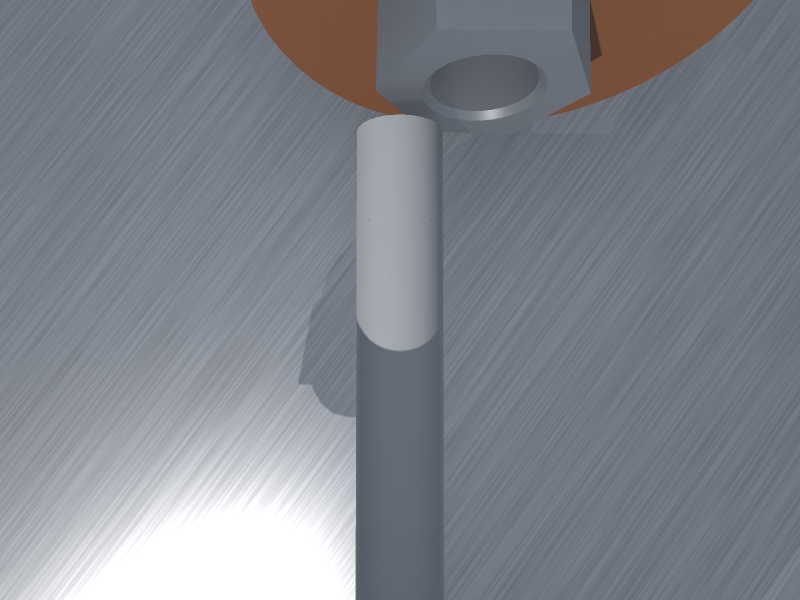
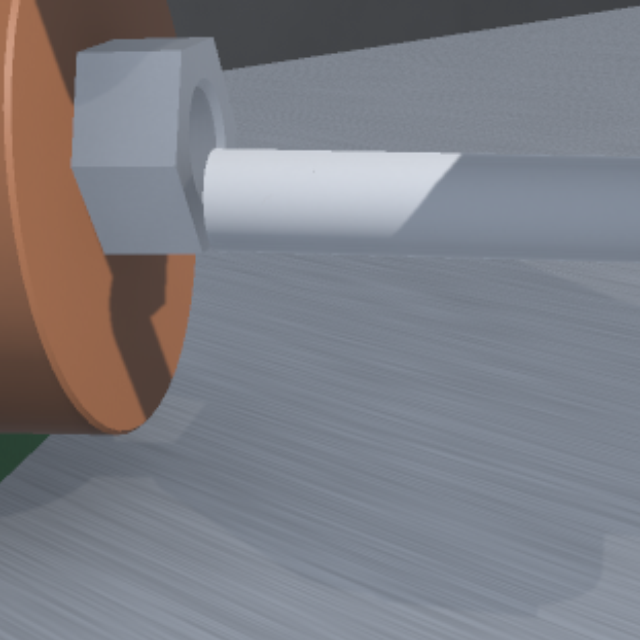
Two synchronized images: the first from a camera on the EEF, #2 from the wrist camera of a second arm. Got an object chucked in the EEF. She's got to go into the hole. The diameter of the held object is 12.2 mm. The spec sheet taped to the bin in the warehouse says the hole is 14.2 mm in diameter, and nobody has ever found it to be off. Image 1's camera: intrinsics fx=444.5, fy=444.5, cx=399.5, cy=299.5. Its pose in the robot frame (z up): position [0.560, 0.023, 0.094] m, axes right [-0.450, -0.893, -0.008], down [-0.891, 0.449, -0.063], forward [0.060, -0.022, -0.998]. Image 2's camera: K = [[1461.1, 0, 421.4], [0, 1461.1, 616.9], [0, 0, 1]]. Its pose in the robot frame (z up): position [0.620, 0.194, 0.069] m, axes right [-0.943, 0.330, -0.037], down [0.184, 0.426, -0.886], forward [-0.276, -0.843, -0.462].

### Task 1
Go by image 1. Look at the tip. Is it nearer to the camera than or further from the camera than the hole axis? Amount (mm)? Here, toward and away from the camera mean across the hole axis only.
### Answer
4 mm further

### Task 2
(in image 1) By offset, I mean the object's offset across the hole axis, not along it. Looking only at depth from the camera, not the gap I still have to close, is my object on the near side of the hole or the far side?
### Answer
It's on the far side.

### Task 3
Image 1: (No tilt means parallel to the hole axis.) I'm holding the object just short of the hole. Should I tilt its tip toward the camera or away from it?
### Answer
Away from the camera.

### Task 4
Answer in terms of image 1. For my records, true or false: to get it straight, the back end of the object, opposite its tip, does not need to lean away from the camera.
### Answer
True

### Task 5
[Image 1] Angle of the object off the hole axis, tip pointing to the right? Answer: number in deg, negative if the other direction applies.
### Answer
-1

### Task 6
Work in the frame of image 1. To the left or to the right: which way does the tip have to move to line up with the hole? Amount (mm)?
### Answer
11 mm right

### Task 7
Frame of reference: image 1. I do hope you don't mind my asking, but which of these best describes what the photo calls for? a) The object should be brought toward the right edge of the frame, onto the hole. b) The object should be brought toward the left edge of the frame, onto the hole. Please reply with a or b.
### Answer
a
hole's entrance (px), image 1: [483, 92]
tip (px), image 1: [399, 133]
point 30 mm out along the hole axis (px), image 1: [481, 319]
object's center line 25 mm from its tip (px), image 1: [399, 309]
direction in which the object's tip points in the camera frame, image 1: [0.00, -1.00, 0.03]
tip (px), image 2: [216, 200]
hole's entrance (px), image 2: [208, 145]
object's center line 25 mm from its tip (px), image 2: [417, 205]
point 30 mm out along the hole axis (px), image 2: [438, 142]
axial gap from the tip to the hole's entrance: 4 mm
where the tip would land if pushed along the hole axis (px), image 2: [187, 200]
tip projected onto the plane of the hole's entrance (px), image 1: [400, 108]

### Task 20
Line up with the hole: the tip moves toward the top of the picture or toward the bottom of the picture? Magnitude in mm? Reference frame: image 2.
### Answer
7 mm up

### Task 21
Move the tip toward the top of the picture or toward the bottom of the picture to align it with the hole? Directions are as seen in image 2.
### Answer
up
